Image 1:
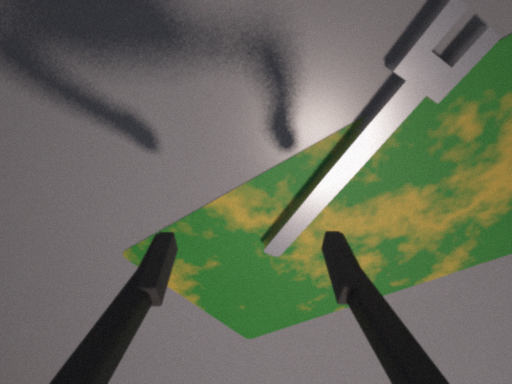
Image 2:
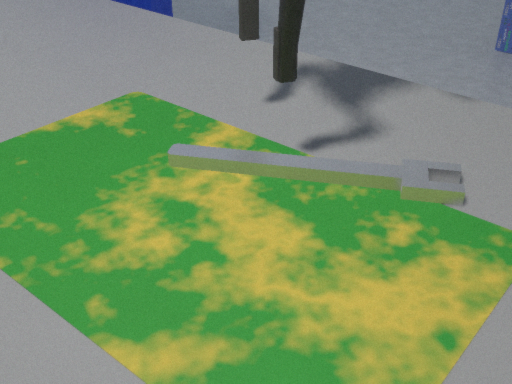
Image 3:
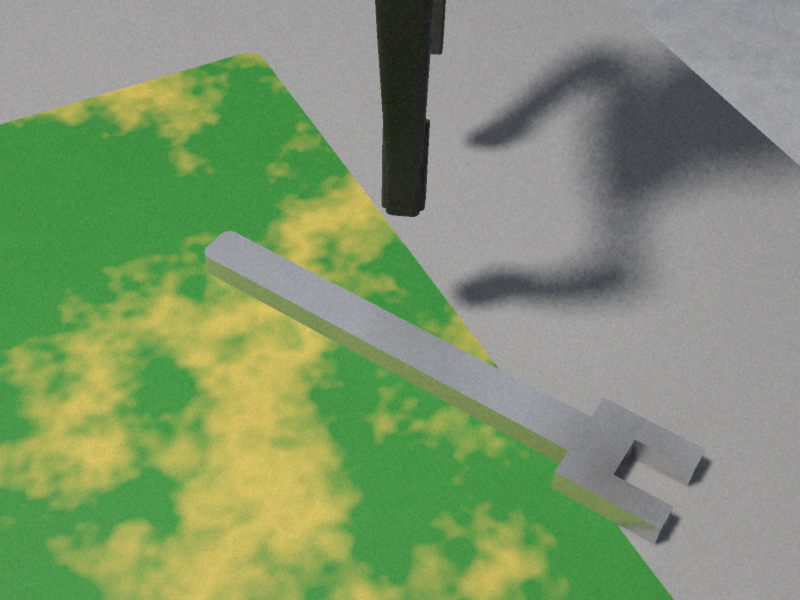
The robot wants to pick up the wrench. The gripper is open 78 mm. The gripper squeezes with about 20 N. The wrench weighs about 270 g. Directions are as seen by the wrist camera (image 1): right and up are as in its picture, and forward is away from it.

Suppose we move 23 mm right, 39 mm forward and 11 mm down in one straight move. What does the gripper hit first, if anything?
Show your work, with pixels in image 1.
Path of the gripper's tip: (250, 240) to (284, 246)
Height above the table: 62 mm to 38 mm
Nothing is in the way.
Answer: Nothing
